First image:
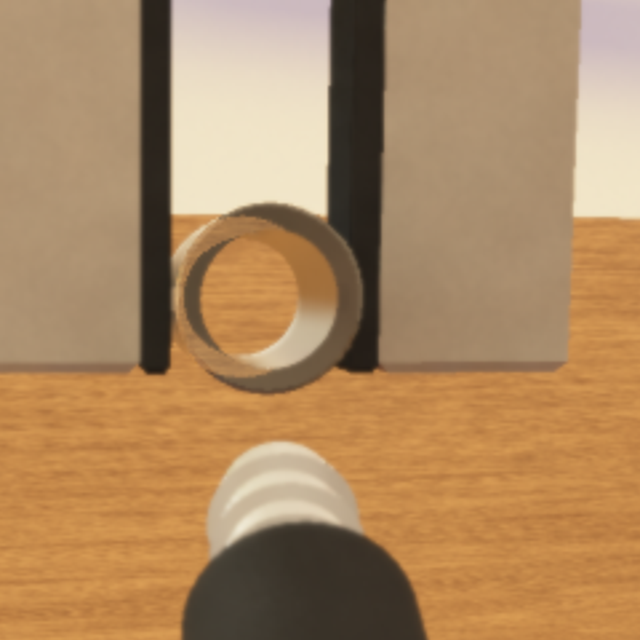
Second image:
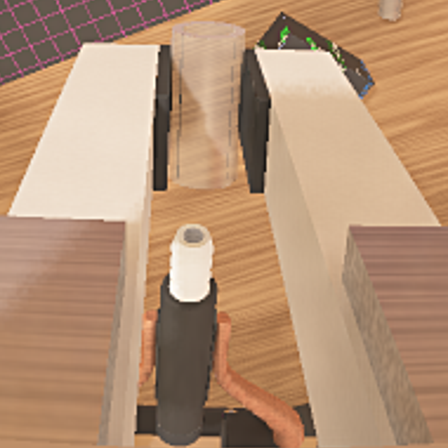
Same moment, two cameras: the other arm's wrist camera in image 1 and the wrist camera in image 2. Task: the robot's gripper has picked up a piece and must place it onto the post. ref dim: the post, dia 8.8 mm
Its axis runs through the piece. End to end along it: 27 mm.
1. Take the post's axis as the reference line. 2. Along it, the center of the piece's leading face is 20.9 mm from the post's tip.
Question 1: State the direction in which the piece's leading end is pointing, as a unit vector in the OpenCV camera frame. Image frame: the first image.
[0.01, 0.18, -0.98]
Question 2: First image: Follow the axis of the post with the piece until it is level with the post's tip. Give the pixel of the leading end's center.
[292, 419]
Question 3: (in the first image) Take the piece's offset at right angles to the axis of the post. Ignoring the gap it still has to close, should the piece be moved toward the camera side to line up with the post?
No
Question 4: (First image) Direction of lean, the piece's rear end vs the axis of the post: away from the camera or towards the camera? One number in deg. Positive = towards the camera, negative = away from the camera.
-18
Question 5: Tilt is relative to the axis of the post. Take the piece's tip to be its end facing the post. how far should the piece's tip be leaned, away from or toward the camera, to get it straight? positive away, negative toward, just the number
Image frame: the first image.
+18°
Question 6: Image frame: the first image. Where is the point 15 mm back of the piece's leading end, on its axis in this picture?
[252, 298]
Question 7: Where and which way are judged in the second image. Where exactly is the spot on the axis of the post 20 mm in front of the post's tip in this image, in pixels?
[198, 162]
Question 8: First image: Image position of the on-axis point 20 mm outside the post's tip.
[257, 372]
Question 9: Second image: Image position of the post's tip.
[193, 235]
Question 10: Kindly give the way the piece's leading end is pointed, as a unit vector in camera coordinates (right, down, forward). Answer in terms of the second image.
[-0.04, 0.94, 0.33]
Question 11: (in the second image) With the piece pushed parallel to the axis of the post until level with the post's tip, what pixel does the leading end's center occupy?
[196, 253]
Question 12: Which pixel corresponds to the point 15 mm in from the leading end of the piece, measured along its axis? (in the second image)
[205, 97]
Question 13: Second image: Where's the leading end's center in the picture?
[202, 176]
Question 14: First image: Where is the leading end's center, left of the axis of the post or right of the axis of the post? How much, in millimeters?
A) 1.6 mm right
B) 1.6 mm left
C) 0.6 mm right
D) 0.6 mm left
A
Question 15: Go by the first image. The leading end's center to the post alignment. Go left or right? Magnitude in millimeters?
1.6 mm left
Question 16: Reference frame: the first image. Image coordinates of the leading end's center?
[269, 299]
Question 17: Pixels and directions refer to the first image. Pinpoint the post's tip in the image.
[278, 495]
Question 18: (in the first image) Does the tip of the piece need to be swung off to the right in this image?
No.
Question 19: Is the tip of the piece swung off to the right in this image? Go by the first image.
Yes.
